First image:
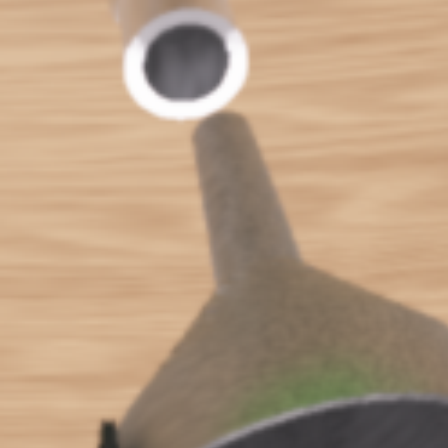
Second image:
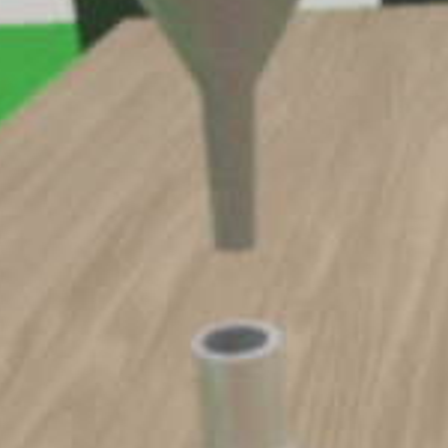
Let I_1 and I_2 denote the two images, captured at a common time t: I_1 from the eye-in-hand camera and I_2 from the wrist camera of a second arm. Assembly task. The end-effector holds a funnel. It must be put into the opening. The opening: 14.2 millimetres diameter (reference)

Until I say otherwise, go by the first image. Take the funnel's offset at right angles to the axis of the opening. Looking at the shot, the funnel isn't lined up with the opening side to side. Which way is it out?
Right

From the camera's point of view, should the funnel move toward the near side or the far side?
Toward the near side.

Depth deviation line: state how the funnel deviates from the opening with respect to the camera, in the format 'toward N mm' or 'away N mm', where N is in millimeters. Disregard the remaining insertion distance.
away 1.7 mm

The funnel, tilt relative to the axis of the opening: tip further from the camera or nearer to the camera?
Nearer

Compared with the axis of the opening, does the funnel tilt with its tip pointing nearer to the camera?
Yes

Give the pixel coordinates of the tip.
[222, 136]

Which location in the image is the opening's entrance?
[186, 64]

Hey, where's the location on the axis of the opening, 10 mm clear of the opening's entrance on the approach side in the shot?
[194, 97]

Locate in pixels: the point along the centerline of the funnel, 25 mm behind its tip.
[254, 256]

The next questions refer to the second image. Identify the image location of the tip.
[234, 245]

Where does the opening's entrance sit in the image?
[235, 339]

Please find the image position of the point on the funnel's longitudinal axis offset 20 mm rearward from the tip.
[229, 144]

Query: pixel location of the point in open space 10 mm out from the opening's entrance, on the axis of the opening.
[231, 294]

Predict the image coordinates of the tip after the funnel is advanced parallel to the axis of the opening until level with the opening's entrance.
[242, 334]

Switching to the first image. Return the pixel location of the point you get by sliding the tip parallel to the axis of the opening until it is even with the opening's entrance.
[204, 69]
